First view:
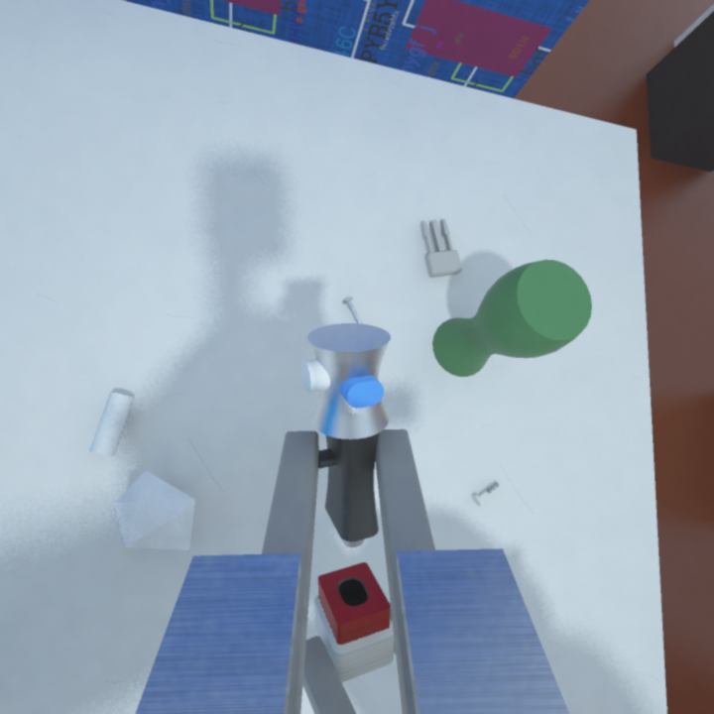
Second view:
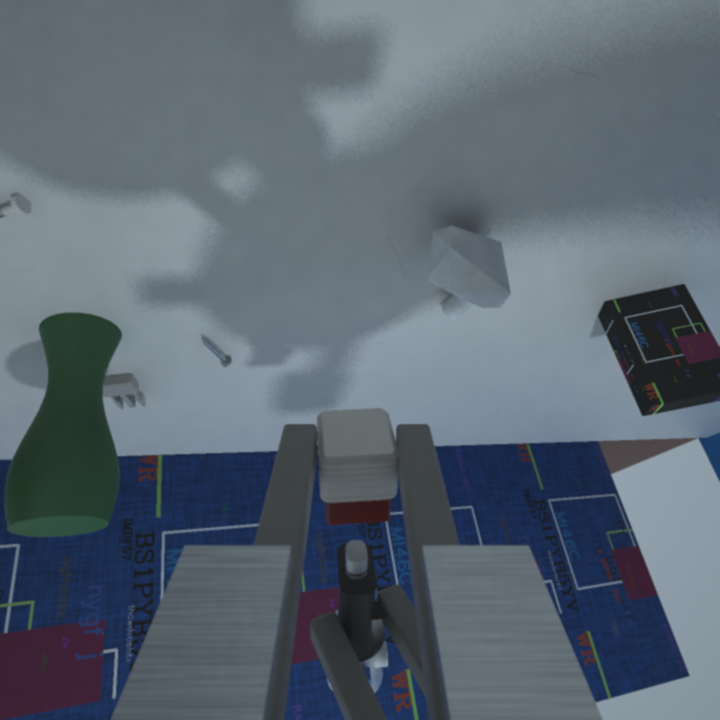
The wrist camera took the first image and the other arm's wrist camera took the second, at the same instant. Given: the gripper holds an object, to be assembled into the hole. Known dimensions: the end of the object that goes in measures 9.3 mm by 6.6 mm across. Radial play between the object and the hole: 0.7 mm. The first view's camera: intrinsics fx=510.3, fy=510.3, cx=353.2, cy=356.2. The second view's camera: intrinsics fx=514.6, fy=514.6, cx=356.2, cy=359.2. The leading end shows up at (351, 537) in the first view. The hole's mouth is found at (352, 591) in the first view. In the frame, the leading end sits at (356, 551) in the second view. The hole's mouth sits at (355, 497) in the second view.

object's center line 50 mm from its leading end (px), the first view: (349, 387)
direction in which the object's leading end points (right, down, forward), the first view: [0.01, 0.93, 0.38]
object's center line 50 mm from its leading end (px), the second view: (354, 648)
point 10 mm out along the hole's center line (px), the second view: (355, 521)
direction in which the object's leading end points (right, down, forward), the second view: [0.01, -0.88, -0.48]
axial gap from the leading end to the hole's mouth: 22.3 mm
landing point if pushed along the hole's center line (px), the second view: (357, 497)
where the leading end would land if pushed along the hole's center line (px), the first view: (351, 592)
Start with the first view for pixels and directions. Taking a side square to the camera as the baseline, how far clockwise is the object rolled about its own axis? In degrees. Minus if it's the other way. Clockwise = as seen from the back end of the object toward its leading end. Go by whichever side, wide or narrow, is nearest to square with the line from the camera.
-21
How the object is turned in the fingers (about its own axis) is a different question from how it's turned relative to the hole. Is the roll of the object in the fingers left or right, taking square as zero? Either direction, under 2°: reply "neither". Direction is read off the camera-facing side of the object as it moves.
right
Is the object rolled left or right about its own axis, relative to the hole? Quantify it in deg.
0°
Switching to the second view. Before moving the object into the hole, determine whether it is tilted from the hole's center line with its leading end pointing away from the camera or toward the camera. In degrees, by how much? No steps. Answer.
0°
